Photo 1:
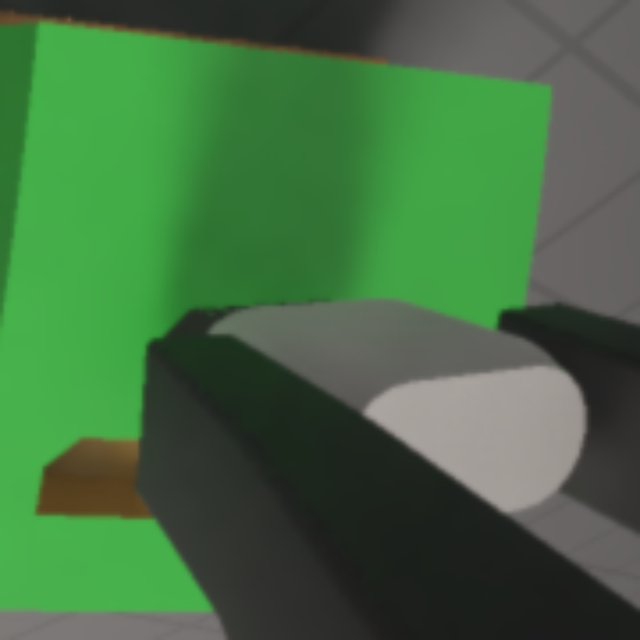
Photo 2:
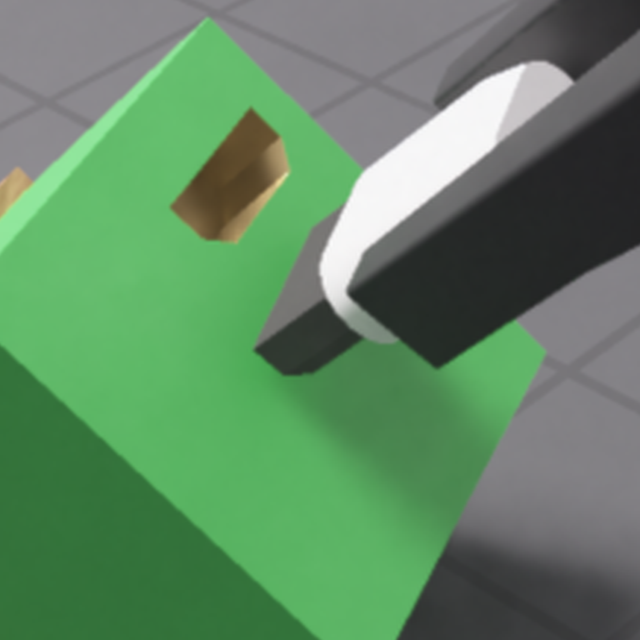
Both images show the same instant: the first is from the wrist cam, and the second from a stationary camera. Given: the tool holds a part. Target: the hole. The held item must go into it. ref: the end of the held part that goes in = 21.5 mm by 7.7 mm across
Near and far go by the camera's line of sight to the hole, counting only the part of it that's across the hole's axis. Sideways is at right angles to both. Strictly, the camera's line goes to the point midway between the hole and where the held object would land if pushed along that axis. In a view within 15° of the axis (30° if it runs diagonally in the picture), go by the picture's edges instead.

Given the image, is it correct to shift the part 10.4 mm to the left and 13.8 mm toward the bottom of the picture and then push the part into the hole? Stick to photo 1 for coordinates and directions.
Not yet. Turn the part 6° clockwise, as seen from its back end. Then make that move, and push it straight in.
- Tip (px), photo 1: (256, 342)
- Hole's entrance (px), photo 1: (147, 479)
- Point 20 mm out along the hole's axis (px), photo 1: (219, 554)
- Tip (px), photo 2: (306, 309)
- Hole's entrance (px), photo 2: (237, 180)
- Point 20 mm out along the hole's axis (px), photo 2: (342, 90)
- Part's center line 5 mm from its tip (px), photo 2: (334, 289)
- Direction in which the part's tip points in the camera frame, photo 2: [-0.65, 0.44, 0.63]
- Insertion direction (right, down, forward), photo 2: [-0.62, 0.45, 0.64]
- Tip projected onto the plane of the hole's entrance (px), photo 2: (300, 314)
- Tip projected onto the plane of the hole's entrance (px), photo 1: (252, 339)
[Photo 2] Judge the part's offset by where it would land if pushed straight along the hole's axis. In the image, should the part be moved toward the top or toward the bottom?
Top
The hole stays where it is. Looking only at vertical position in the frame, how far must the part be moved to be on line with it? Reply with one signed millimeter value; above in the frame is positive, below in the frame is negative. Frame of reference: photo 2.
+16.2 mm
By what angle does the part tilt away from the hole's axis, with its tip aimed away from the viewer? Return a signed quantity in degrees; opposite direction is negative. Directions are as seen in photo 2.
-1
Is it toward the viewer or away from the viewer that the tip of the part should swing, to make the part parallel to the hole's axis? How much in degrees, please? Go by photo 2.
1° away
